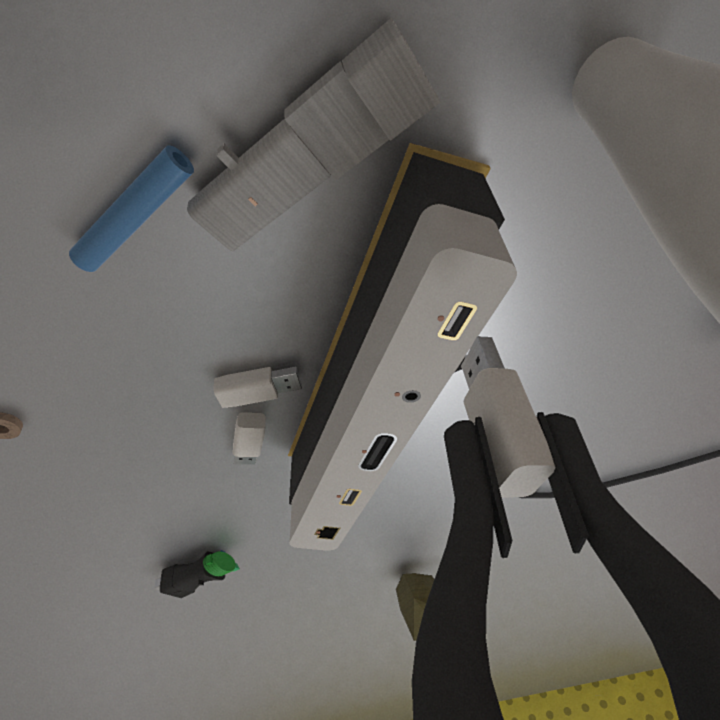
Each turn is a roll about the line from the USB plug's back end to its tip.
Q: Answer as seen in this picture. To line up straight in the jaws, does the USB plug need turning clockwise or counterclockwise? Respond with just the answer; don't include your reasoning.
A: Counterclockwise
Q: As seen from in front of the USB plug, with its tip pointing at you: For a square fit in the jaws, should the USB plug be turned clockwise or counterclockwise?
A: Clockwise
